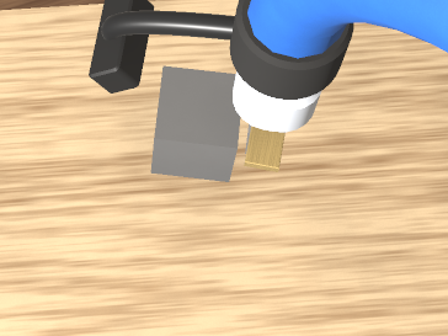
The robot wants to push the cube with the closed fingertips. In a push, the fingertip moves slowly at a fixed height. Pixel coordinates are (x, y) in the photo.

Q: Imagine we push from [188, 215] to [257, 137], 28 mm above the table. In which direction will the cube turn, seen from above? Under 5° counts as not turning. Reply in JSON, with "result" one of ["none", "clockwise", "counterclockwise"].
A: {"result": "counterclockwise"}
